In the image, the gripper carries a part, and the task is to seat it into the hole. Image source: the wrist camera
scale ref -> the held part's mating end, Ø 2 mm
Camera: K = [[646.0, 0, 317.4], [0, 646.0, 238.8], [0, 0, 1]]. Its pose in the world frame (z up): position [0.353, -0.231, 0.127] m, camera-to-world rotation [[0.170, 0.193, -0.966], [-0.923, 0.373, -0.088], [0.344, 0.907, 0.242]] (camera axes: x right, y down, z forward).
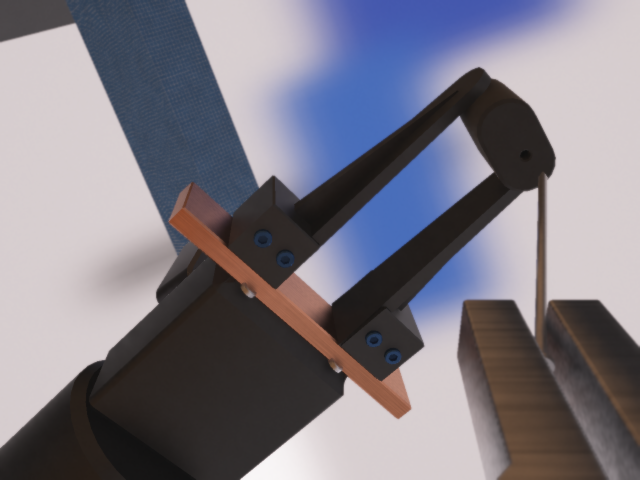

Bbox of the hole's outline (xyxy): [520, 150, 531, 160]
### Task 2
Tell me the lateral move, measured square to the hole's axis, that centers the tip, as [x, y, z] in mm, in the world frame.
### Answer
[0.1, 1.8, -2.8]
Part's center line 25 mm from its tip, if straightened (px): (582, 214)
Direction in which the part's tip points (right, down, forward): [0.28, -0.57, 0.78]
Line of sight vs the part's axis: 29°
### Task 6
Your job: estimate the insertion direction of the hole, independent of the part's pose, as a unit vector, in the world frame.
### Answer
[-0.96, -0.24, -0.17]
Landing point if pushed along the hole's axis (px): (535, 163)
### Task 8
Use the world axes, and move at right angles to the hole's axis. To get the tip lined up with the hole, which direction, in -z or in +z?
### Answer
-z
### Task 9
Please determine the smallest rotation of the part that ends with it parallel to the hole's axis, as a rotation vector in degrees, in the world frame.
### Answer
[2, 5, -18]
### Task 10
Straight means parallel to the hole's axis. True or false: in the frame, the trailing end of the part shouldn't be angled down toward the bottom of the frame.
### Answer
True
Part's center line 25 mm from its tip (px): (542, 231)
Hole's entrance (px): (525, 155)
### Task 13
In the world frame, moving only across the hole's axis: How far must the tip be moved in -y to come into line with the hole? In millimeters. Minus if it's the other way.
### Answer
-1.8
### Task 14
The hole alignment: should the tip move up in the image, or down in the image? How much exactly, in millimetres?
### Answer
2.0 mm up
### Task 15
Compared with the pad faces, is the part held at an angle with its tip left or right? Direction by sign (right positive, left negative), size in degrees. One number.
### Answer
16
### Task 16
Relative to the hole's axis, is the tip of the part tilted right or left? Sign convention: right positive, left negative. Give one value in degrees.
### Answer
16
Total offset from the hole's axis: 3.3 mm
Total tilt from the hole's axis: 19°
